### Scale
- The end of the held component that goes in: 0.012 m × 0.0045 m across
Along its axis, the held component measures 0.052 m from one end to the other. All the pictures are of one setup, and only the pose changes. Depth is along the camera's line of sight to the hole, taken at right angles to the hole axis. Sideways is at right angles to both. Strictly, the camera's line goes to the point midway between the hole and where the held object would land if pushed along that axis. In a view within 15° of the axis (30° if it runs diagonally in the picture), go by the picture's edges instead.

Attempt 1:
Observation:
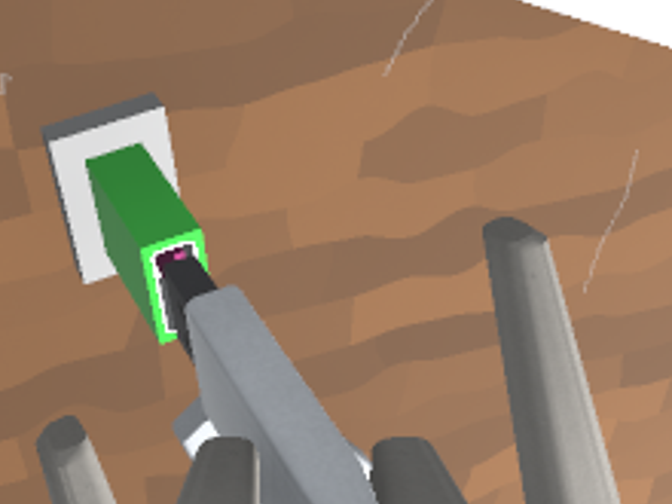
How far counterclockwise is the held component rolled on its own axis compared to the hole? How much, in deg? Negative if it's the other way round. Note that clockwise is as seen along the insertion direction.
0

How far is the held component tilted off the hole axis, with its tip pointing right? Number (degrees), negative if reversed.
0

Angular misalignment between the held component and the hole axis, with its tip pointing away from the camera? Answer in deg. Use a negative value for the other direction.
0

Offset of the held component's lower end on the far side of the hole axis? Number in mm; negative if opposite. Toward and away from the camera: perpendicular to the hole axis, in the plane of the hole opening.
-0.1
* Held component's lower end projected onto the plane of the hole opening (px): [180, 287]

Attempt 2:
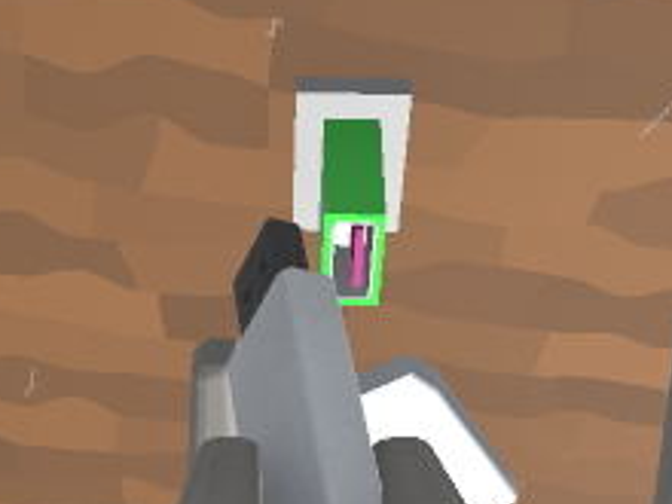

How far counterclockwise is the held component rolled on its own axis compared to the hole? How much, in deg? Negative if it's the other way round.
-22

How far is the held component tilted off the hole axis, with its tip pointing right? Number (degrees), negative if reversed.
-9

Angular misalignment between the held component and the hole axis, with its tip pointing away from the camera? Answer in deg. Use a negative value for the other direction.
-6

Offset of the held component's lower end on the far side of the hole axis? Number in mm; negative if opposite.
-10.3

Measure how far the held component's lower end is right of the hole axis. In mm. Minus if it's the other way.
-11.5
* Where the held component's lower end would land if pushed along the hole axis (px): [267, 200]

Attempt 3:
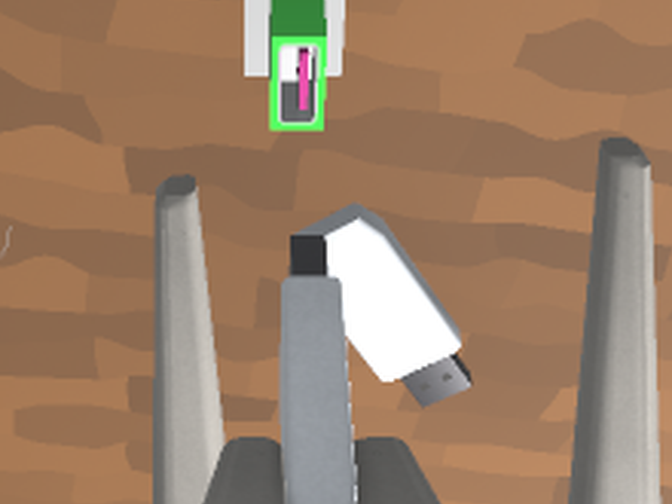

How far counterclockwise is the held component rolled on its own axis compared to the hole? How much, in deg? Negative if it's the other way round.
0

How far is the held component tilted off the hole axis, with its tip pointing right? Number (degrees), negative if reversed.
0

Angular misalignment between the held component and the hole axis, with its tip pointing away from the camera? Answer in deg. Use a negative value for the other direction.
0

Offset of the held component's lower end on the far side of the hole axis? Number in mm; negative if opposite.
0.0

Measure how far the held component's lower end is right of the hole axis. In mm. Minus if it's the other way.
0.0
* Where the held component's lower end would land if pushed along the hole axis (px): [298, 84]

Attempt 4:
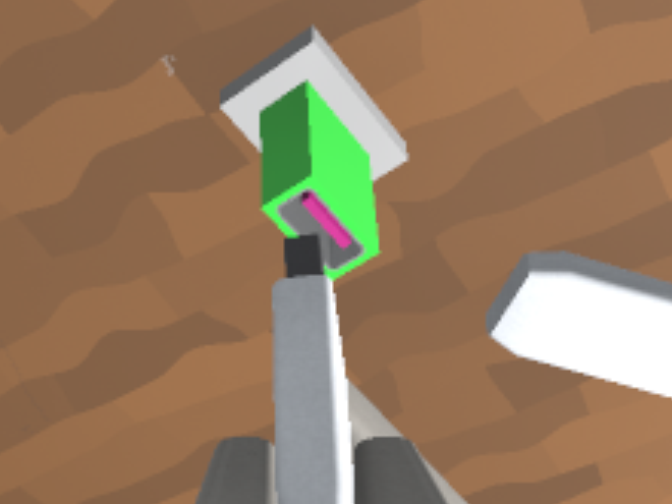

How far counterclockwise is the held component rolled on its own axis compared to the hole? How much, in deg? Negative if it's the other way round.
-29

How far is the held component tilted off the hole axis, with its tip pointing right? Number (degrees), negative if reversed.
0

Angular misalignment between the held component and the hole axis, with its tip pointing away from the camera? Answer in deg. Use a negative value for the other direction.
0

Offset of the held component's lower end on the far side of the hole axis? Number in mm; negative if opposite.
-0.2

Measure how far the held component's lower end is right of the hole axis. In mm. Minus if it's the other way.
-2.1
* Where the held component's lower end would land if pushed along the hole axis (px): [305, 230]

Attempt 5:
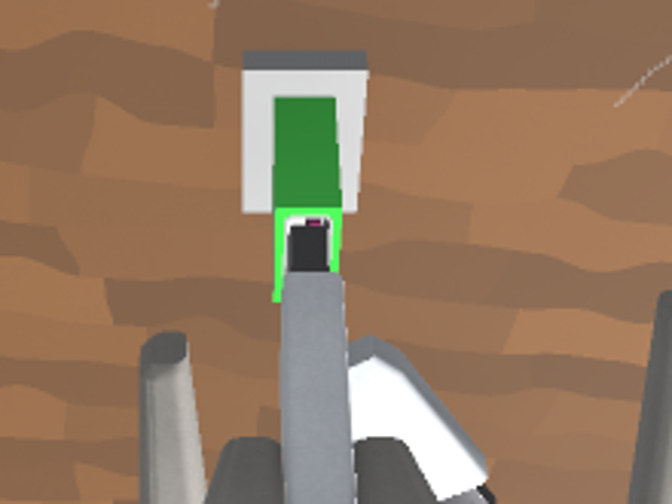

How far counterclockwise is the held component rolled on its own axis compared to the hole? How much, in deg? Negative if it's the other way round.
0

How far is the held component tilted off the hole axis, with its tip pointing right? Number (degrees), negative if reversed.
0

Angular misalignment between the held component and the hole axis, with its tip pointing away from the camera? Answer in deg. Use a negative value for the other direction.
0

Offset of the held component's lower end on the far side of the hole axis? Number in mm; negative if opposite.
0.0

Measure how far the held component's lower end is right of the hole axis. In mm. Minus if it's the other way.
0.0
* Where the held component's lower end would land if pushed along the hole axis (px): [307, 256]

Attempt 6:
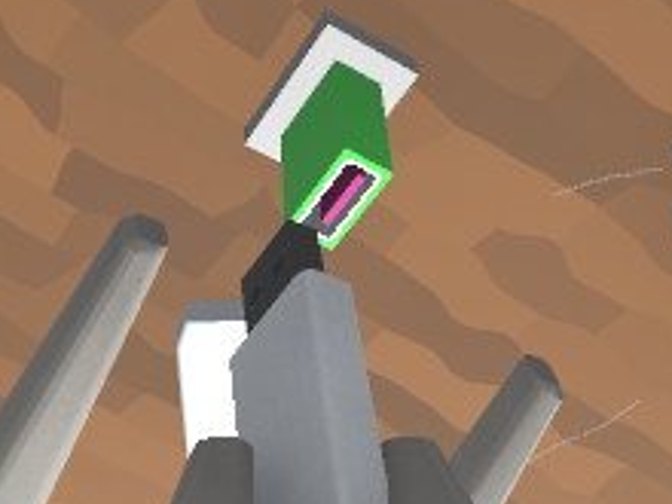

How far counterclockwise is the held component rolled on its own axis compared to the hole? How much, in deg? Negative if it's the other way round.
1

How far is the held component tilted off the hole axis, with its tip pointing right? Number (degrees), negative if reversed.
-4

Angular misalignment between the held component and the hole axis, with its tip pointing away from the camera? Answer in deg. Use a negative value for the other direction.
-5

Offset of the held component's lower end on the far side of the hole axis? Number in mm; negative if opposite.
-9.4

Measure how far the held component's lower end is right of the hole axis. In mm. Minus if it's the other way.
-8.6
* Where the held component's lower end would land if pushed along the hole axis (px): [273, 151]

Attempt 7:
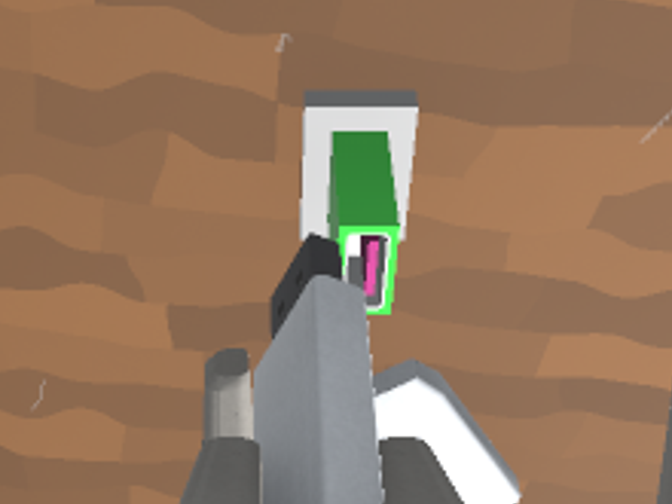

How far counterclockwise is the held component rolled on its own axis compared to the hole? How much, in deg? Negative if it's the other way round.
-24

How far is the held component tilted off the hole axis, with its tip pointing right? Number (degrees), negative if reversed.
0

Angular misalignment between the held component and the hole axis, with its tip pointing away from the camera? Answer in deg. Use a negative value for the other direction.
0

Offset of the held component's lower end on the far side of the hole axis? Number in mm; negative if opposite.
-10.5

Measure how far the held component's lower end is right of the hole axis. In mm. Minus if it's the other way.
-8.1
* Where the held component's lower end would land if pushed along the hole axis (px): [302, 216]

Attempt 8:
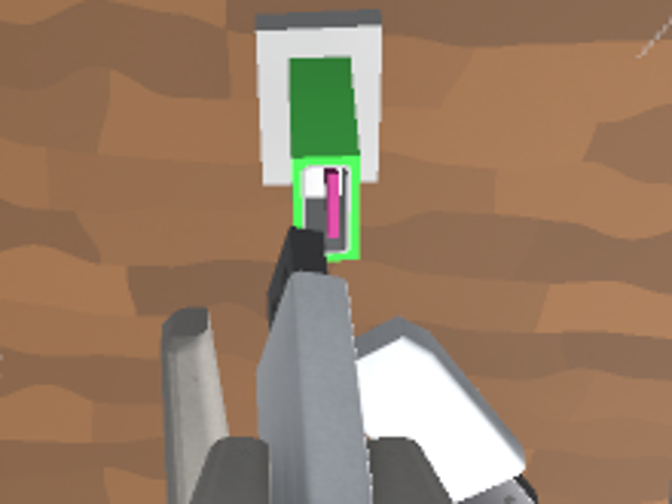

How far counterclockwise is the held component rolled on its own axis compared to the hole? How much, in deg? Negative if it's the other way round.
-16

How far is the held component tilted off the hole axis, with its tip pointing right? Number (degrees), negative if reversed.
-2

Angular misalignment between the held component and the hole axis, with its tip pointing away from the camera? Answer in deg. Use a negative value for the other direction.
-3

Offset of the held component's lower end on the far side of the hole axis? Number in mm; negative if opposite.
6.4

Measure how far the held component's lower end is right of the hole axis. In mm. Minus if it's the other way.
-4.4
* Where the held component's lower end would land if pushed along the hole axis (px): [293, 253]
